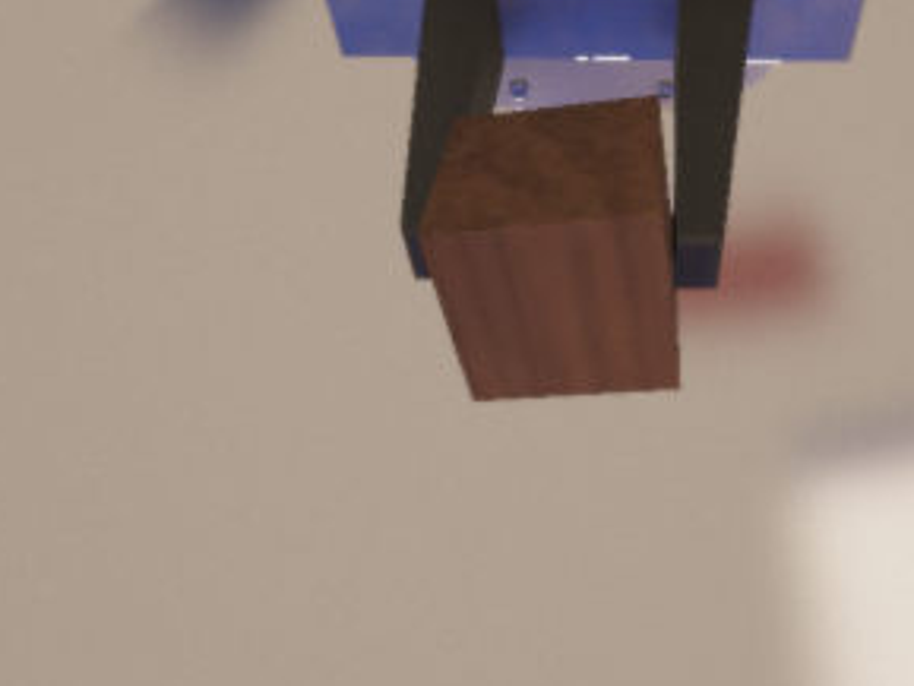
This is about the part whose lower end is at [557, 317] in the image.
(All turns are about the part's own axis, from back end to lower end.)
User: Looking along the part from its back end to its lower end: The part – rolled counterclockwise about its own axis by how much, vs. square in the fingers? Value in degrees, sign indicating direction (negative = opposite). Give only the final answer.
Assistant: -8
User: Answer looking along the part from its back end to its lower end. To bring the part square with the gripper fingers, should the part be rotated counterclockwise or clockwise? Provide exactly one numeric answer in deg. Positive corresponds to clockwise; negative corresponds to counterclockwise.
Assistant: -8
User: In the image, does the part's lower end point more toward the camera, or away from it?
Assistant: Toward
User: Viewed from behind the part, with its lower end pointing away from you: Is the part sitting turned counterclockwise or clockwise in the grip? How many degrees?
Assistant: Clockwise, 8°
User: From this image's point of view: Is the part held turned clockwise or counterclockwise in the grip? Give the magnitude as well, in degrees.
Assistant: Counterclockwise, 8°
